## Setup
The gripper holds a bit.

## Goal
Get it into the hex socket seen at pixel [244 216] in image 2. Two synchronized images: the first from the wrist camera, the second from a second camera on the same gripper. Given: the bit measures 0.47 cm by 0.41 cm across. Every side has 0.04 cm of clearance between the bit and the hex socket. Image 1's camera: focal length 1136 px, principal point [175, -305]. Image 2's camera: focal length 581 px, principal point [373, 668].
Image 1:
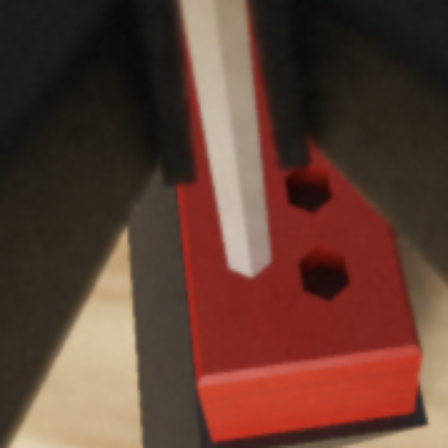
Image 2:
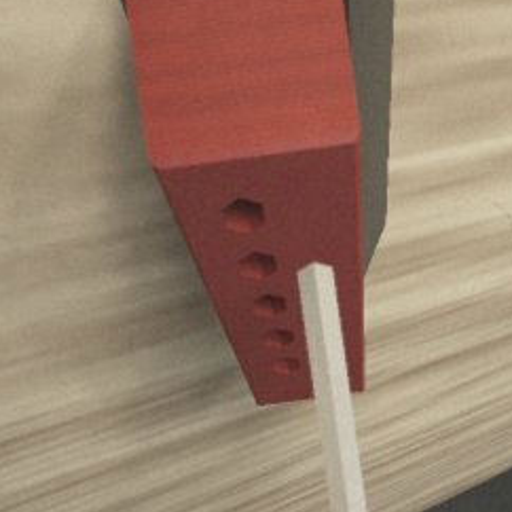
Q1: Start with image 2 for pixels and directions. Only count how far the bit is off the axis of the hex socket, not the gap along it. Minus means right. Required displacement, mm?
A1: 7.4 mm

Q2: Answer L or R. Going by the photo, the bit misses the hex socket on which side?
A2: R

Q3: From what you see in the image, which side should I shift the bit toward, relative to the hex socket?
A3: The left

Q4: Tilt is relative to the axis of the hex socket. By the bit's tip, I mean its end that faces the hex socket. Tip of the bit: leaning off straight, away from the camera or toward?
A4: Away

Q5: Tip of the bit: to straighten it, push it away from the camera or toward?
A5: Toward

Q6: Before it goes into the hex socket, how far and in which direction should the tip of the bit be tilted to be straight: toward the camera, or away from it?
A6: 2° toward the camera
